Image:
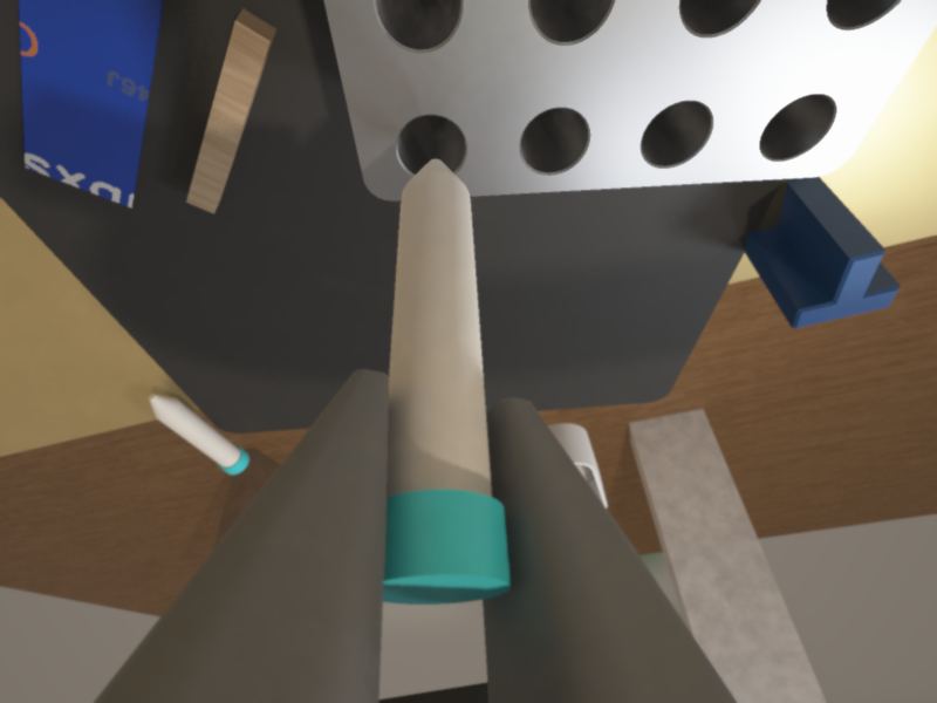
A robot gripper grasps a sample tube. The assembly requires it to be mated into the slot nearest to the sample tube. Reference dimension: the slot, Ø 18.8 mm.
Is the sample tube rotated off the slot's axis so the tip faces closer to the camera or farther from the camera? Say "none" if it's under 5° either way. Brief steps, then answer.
If it were straight, the sample tube would be seen about 31° from end-on
It's seen about 32° from end-on
Its rear end leans 32 - 31 = 1° farther from the camera, so its tip points closer to the camera
=> none
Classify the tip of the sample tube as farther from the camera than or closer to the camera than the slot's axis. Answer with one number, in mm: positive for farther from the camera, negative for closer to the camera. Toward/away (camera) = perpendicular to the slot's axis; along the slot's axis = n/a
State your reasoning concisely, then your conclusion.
Tip at (435, 166), slot at (431, 150)
Gap along the axis ≈ 8.6 mm
Pushed straight in, it lands at (435, 149)
Its miss has a component of 0.8 px closer to the camera
Scale that way ≈ 3.41 px/mm
Offset = 0.8 / 3.41 = 0.2 mm
=> -0.2
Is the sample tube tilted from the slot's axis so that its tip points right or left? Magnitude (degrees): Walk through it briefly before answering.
Tip at (435, 166)
50 mm back along its center line: (436, 306)
If it were straight, that would be at (440, 302)
The difference has a component of 4.5 px left
At about 4.93 px/mm, that's 4.5 / 4.93 = 0.9 mm
Its rear end leans asin(0.9 / 50) = 1° that way, so its tip points right
=> right, 1°
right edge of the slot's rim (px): (465, 149)
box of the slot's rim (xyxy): [397, 116, 465, 180]
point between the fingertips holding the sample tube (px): (436, 403)
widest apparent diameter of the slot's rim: 68 px
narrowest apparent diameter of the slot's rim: 63 px
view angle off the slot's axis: 29°
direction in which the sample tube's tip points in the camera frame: [-0.04, -0.80, 0.60]
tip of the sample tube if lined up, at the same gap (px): (432, 167)
